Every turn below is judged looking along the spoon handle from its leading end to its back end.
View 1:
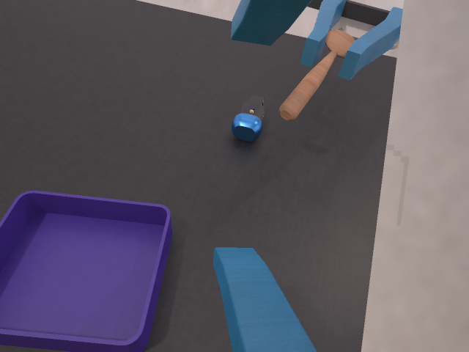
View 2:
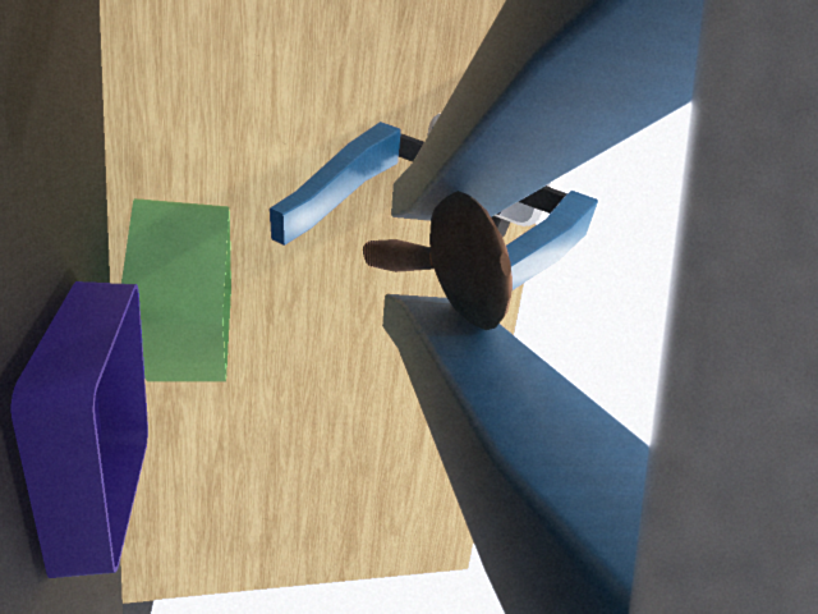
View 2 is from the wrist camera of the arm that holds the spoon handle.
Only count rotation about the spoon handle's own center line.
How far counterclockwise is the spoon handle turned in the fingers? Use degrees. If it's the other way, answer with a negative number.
-18

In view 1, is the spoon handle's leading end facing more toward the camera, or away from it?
toward

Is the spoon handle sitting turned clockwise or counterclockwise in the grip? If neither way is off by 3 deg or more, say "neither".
clockwise
